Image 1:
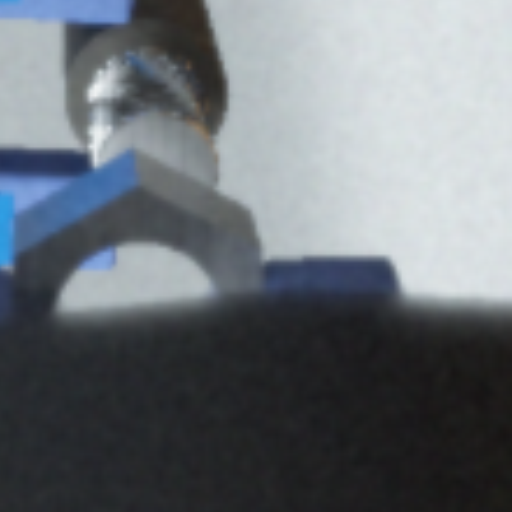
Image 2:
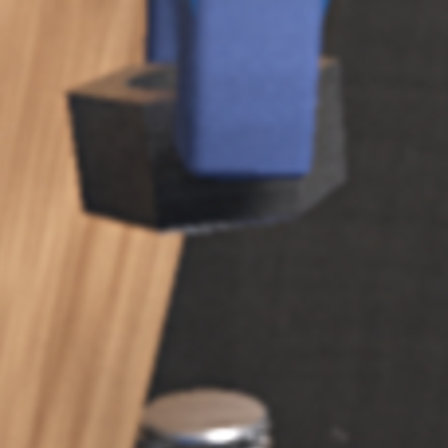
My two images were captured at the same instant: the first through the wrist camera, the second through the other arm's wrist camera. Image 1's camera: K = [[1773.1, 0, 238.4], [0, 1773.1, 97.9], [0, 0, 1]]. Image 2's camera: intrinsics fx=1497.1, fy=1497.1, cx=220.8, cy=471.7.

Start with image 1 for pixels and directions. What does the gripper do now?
Tilt the held part's rear end 4° away from the camera, pivoting on its leading end. Move the held part 2.6 mm right and 0.6 mm toward the camera. Then slide it straight on.
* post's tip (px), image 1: [157, 171]
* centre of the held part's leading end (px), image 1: [133, 273]
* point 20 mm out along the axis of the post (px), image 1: [173, 283]
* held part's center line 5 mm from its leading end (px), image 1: [136, 301]
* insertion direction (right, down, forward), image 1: [-0.10, -0.34, 0.94]
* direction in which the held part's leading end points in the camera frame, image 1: [-0.09, -0.26, 0.96]
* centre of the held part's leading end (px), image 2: [214, 200]
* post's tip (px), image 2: [203, 412]
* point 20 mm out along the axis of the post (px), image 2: [197, 143]
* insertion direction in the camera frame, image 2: [0.02, 0.92, 0.39]
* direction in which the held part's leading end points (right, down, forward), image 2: [0.09, 0.91, 0.40]
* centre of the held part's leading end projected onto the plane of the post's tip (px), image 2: [219, 423]
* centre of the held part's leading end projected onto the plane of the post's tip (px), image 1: [125, 182]
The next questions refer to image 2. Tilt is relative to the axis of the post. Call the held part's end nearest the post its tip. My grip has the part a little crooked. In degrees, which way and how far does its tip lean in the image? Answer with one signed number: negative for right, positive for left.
-4°
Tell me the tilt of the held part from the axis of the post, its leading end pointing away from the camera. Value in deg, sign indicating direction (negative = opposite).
1
